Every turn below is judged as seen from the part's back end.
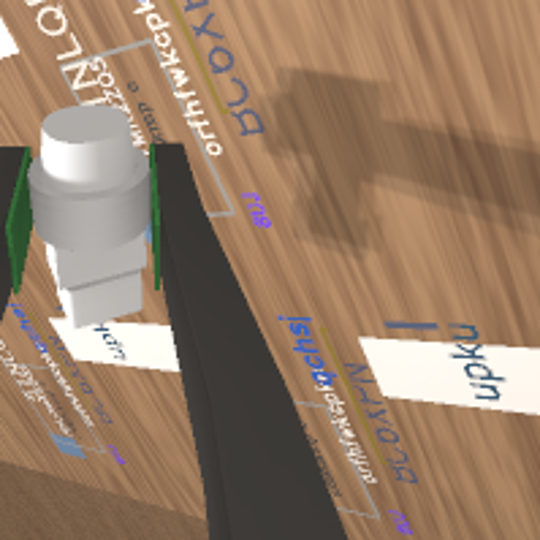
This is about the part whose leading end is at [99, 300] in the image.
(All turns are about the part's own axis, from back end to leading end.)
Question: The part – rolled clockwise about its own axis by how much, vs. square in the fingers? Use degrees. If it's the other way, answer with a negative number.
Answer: -19

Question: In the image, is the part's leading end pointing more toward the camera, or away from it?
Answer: Away
